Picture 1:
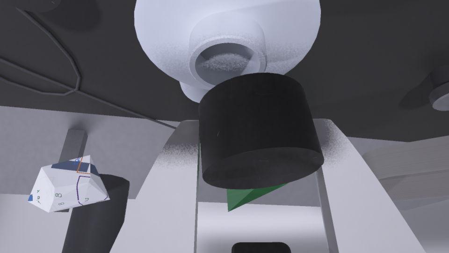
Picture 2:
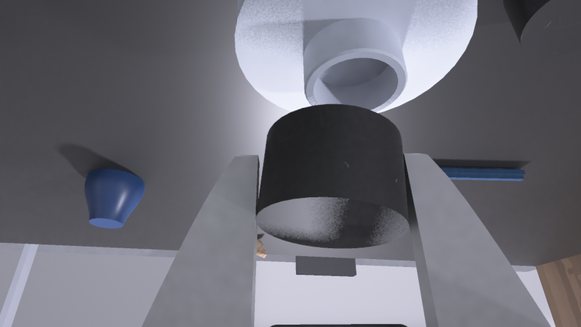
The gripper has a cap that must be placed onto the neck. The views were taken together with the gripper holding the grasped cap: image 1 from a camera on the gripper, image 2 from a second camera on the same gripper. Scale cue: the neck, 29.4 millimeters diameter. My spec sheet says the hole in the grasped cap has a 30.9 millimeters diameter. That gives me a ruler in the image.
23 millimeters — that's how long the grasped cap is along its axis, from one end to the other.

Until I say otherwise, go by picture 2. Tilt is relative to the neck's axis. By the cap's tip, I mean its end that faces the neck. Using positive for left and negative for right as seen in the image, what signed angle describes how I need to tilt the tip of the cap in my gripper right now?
5°
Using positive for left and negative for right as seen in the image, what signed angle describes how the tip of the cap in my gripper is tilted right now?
-5°
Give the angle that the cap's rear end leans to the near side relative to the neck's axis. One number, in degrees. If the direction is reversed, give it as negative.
1
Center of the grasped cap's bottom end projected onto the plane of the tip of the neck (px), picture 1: [248, 64]
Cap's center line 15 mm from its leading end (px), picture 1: [258, 147]
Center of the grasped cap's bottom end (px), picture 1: [251, 106]
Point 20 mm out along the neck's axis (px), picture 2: [362, 147]
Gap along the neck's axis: 18 mm
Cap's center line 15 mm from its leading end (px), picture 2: [330, 196]
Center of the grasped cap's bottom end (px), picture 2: [332, 145]
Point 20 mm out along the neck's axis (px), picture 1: [228, 113]
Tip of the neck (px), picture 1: [227, 67]
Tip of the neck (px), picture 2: [354, 88]
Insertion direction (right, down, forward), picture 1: [0.00, -0.88, 0.47]
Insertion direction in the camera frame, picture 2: [0.00, -0.88, 0.47]
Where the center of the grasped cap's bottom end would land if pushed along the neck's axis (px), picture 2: [328, 92]
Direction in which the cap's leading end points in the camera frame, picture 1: [-0.09, -0.88, 0.47]
